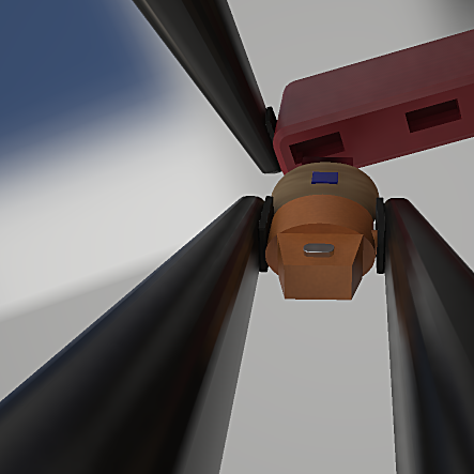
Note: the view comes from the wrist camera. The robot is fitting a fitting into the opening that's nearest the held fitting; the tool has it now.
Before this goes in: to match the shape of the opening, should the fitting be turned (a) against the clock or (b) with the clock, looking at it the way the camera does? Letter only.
a
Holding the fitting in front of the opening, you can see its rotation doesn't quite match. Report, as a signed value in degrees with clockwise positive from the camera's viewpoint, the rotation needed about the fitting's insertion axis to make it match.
-16.7 degrees
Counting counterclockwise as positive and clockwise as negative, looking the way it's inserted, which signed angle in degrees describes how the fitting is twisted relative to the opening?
-16.7°
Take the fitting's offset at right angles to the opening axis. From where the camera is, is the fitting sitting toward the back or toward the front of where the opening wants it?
back
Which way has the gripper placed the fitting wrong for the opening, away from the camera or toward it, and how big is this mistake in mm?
Away from the camera, 2 mm.
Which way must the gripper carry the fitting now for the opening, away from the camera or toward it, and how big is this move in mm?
Toward the camera, 2 mm.
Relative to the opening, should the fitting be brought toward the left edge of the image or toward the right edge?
It should be brought toward the left edge.
